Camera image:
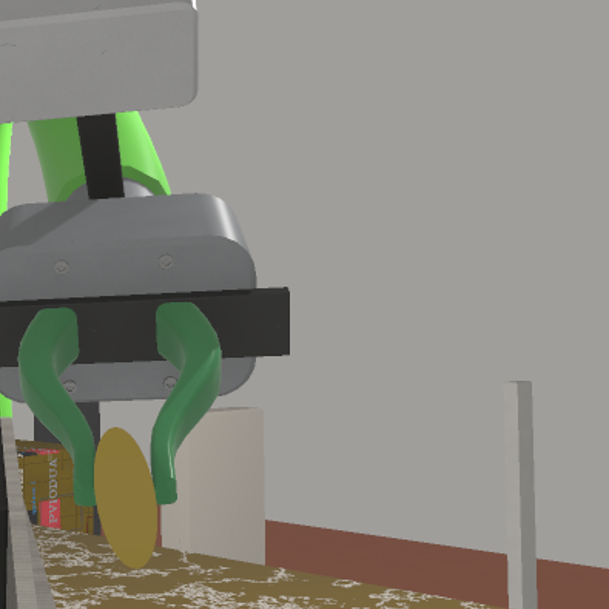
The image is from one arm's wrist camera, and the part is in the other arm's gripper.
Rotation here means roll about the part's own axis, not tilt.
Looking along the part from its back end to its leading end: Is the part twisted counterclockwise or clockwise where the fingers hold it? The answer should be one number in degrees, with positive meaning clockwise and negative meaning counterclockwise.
7
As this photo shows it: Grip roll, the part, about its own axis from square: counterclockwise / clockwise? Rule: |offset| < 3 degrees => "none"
counterclockwise
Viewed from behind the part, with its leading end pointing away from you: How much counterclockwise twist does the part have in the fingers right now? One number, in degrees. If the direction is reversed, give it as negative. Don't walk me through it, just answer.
-7
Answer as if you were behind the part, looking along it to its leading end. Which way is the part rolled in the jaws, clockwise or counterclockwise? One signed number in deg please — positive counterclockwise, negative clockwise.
-7
